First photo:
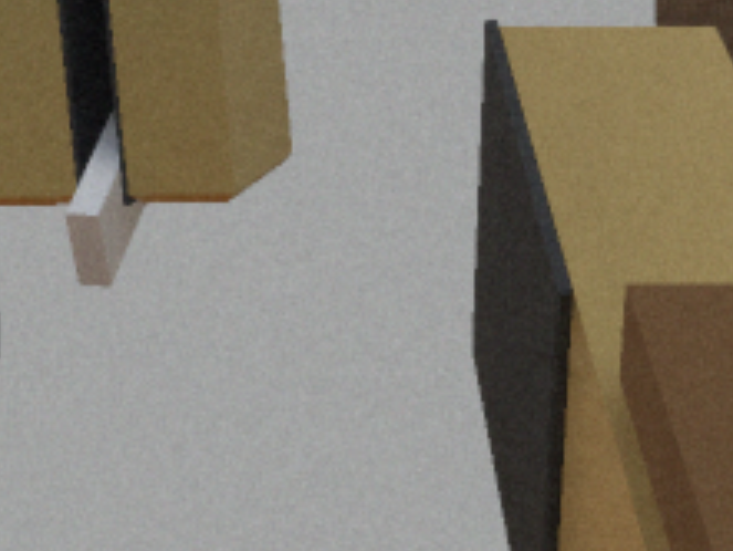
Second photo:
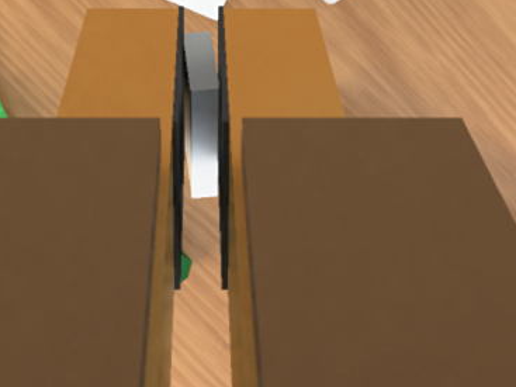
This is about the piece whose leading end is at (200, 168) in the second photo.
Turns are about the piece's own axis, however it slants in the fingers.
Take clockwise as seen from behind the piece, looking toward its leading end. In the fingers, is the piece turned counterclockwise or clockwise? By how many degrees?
6° counterclockwise
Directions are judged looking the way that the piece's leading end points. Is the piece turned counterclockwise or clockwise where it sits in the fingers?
Counterclockwise
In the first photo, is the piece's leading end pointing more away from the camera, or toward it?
Toward
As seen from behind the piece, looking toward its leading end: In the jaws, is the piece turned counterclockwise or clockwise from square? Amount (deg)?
6° counterclockwise
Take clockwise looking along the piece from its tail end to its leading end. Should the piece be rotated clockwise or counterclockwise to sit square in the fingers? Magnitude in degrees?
6° clockwise
